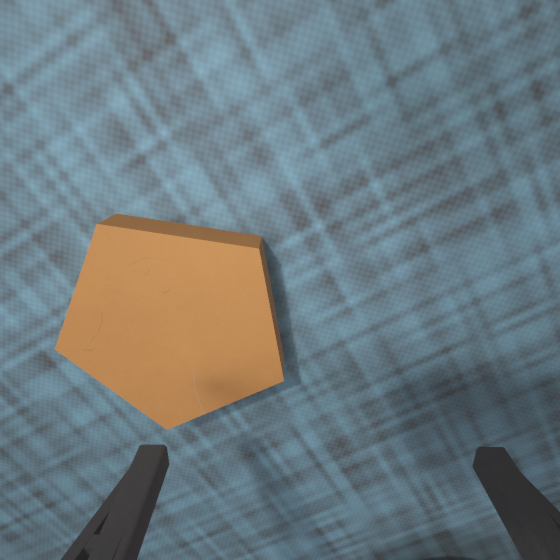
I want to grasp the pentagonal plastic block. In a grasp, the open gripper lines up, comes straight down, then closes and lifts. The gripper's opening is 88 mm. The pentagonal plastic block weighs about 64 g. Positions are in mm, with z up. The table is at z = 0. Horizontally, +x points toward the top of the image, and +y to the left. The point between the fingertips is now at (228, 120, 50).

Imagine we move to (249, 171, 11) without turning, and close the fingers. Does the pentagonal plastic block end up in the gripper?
Yes.

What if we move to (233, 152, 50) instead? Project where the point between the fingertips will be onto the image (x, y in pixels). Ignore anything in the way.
(211, 441)

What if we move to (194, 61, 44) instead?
(490, 520)

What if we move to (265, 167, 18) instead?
(174, 293)

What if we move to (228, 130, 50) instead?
(284, 455)
